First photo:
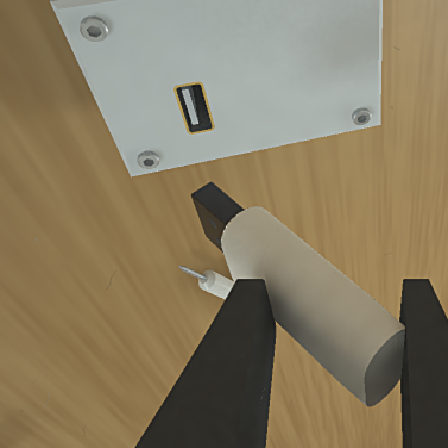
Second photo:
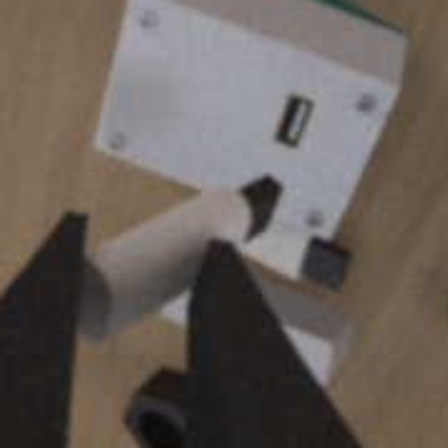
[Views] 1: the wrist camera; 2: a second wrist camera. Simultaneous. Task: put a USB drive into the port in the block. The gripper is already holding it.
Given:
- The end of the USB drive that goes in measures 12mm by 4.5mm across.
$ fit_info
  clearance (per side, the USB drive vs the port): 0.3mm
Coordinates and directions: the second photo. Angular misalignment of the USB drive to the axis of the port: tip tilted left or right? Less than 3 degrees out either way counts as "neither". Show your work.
Tip at (267, 202)
30 mm back along its center line: (156, 264)
If it were straight, that would be at (230, 305)
The difference has a component of 84.8 px left
At about 5.92 px/mm, that's 84.8 / 5.92 = 14.3 mm
Its rear end leans asin(14.3 / 30) = 28° that way, so its tip points right
=> Right
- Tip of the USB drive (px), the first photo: (208, 209)
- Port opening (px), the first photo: (195, 108)
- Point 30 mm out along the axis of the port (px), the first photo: (212, 210)
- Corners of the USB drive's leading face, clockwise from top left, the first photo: (189, 193), (211, 180), (225, 224), (205, 237)
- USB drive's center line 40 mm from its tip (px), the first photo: (362, 346)
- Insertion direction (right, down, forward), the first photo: [-0.29, -0.73, 0.62]
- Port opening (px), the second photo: (293, 121)
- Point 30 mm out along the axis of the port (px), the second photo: (265, 199)
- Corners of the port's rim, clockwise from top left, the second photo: (291, 94), (313, 103), (295, 148), (274, 140)
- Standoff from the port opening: 29.9 mm
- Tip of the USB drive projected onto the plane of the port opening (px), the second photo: (295, 124)
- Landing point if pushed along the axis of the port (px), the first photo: (191, 107)
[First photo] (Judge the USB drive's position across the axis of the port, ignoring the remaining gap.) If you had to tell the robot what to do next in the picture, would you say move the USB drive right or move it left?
I'd say move it right.
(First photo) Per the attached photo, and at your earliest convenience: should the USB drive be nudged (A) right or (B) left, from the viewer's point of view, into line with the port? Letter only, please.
A
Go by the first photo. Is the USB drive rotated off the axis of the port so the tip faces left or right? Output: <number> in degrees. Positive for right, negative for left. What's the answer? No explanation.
-28
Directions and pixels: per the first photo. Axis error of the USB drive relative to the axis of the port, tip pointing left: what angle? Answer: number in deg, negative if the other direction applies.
+28
